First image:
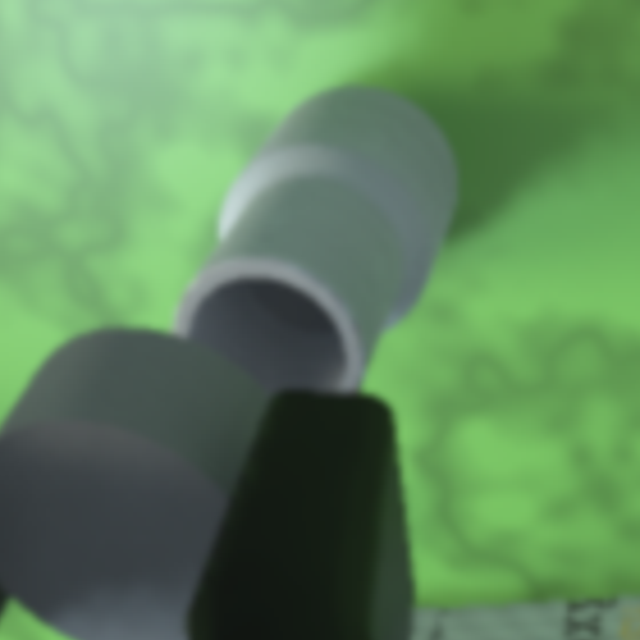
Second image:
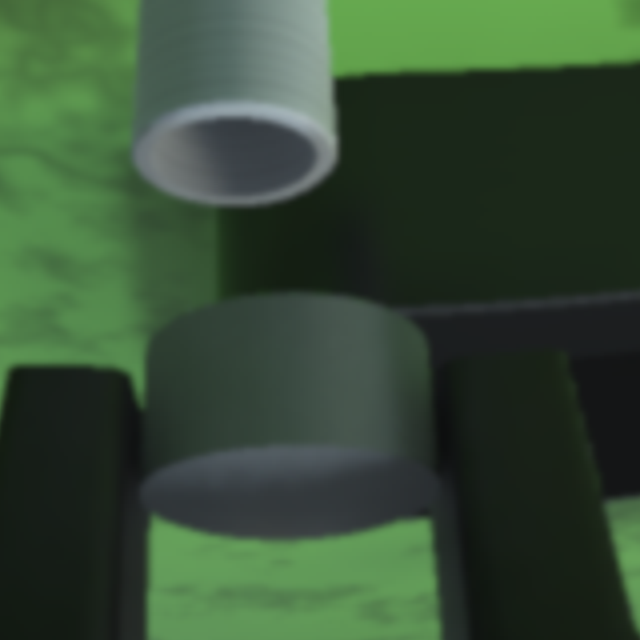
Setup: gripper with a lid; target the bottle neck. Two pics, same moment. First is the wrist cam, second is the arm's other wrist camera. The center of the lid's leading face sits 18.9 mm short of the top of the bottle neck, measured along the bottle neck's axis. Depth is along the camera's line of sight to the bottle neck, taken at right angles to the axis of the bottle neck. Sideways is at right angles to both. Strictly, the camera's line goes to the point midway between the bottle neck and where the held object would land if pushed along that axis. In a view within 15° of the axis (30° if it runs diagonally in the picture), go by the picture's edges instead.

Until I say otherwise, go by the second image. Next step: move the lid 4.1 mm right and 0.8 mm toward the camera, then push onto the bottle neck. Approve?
No. That move goes the wrong way. Swing the lid's tail end 5° away from the camera, pivoting on its leading end. Shift the lid 4.1 mm left and 0.8 mm toward the camera. Then push it straight on.
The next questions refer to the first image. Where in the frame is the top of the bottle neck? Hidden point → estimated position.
(266,351)
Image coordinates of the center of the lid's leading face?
(159,446)
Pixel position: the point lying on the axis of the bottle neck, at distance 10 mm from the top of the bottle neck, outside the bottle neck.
(237,405)
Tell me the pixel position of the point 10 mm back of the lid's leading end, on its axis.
(121,524)
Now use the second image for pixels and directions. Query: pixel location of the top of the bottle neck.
(233,159)
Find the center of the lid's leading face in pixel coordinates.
(285,356)
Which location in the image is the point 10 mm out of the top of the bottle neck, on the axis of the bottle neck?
(234,258)
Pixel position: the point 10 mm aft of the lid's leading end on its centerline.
(288,466)
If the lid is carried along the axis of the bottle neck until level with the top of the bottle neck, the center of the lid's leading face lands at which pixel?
(279,162)
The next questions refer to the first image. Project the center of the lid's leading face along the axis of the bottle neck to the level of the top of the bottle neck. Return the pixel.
(222,340)
